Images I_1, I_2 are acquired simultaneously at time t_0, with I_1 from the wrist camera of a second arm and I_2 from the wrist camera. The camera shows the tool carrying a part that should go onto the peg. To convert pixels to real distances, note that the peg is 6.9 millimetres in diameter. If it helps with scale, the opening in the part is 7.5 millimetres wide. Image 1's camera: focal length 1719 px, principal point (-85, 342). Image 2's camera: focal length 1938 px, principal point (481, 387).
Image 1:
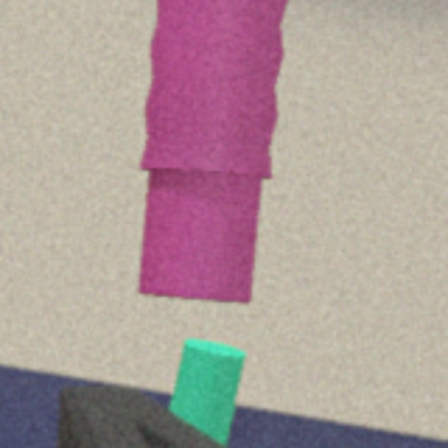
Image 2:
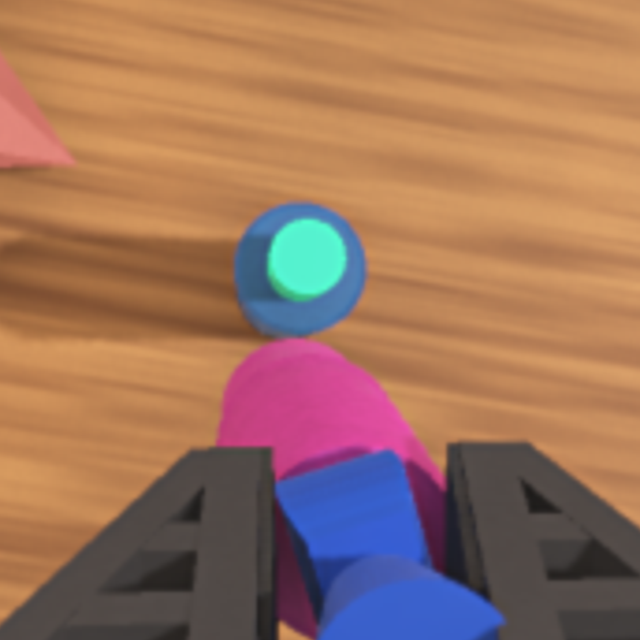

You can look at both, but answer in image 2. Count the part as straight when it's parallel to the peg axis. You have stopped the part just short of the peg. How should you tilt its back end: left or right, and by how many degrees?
Left, 4°

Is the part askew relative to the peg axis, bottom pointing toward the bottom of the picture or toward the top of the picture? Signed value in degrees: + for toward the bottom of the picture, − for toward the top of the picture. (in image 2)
-10

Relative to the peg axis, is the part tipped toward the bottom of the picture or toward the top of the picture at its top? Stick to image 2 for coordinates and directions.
Down

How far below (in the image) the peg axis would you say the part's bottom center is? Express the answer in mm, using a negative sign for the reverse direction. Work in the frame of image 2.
14.1

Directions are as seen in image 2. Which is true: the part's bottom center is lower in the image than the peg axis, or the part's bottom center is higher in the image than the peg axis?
Lower
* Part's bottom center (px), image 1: (193, 298)
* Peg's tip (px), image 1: (215, 347)
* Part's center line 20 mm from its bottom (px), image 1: (209, 128)
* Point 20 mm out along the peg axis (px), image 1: (254, 169)
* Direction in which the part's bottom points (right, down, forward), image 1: [-0.08, 0.99, 0.06]
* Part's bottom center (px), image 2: (293, 409)
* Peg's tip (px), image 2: (307, 257)
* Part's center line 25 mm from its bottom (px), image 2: (322, 473)
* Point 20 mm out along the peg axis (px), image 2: (315, 245)
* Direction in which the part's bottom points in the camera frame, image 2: [-0.18, -0.19, 0.96]
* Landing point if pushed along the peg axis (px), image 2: (293, 408)
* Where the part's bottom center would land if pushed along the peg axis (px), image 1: (189, 320)
